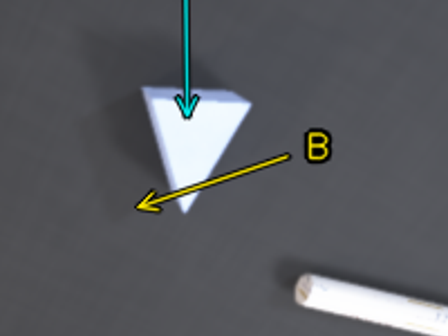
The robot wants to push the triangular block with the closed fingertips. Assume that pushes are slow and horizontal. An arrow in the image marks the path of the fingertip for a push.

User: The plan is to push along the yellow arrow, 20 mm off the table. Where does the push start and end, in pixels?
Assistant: From (287, 156) to (138, 207)

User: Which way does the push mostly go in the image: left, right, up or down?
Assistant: left

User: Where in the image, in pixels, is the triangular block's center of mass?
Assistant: (188, 132)

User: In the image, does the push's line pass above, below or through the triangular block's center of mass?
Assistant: Below it

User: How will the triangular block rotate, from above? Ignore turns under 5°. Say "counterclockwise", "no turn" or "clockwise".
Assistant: clockwise
